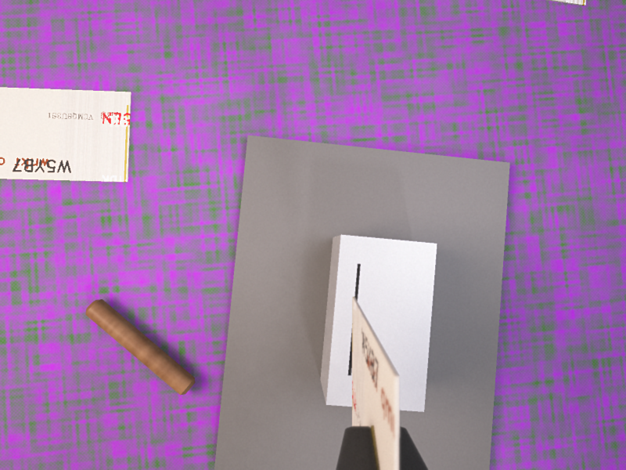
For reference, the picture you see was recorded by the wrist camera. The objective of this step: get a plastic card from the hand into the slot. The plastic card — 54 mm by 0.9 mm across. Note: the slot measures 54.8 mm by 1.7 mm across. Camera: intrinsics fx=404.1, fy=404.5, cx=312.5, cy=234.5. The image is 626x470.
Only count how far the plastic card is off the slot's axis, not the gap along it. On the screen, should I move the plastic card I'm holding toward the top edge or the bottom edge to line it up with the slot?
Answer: top
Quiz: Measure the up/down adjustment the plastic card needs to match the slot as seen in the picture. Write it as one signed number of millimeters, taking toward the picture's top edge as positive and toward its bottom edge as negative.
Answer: +12.0 mm
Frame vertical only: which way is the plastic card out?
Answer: Toward the bottom
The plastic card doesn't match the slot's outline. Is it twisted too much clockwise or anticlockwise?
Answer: anticlockwise
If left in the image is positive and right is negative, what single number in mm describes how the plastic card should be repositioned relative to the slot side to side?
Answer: -5.7 mm
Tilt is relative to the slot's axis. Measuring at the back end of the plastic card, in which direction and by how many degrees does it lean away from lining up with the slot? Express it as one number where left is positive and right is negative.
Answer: +3°
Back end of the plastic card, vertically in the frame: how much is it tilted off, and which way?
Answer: 4°, down
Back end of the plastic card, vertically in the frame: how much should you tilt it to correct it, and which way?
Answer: 4°, up
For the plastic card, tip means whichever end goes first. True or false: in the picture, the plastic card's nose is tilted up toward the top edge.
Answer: True
